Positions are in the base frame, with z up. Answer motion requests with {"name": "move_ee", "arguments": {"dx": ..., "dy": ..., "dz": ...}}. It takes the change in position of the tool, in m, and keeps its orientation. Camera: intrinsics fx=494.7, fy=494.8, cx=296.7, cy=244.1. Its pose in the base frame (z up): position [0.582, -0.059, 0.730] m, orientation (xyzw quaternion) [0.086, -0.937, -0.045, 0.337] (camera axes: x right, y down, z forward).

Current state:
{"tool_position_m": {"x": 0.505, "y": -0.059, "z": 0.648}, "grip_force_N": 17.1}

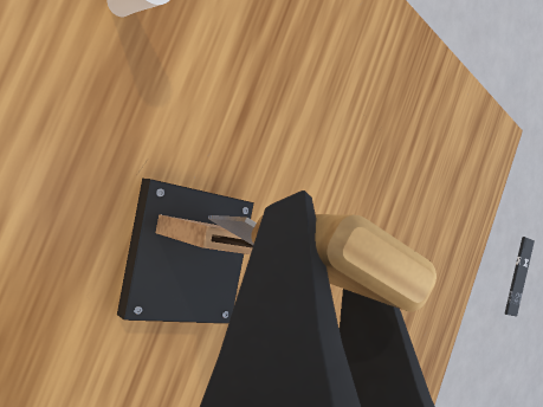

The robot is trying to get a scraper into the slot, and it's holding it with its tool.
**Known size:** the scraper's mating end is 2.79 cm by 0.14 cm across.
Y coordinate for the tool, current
-0.059
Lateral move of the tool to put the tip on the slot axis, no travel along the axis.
{"name": "move_ee", "arguments": {"dx": -0.007, "dy": 0.004, "dz": 0.000}}
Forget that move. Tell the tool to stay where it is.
{"name": "move_ee", "arguments": {"dx": 0.000, "dy": 0.000, "dz": 0.000}}
